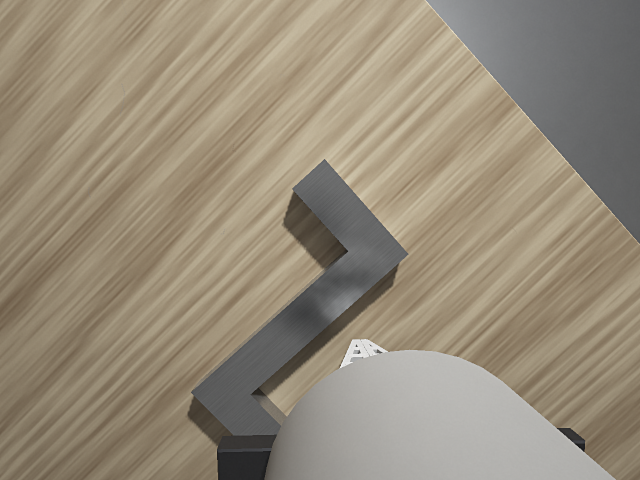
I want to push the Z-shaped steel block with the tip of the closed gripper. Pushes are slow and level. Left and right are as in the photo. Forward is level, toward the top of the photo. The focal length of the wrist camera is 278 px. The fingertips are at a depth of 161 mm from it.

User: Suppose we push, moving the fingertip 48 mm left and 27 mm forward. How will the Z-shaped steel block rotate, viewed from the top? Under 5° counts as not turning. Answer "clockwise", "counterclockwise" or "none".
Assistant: counterclockwise

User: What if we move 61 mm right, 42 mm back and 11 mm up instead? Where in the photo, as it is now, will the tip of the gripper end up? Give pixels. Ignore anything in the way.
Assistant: [471, 430]

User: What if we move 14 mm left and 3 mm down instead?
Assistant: [334, 347]

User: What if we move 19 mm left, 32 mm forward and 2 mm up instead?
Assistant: [328, 297]

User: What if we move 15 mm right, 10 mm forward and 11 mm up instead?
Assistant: [391, 339]
